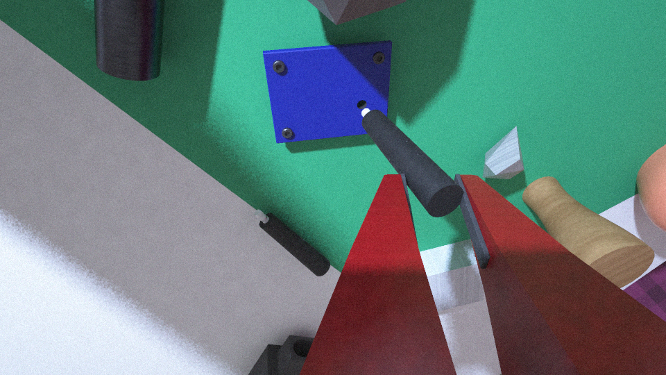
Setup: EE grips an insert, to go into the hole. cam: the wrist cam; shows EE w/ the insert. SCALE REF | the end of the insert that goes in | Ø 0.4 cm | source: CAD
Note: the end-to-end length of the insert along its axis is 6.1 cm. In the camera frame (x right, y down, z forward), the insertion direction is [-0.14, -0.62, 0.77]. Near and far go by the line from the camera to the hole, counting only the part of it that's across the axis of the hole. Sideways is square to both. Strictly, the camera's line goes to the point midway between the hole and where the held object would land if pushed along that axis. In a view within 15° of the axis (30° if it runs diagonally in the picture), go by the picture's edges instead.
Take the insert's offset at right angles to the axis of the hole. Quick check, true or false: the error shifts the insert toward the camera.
True

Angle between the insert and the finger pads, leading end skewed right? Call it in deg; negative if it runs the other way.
-21

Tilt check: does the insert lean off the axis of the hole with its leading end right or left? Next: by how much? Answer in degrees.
Left, 10°
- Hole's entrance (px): [361, 104]
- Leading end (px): [365, 112]
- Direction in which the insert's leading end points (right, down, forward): [-0.33, -0.58, 0.74]
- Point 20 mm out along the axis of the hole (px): [372, 127]
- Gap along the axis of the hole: 9.8 mm
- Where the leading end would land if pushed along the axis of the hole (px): [360, 102]
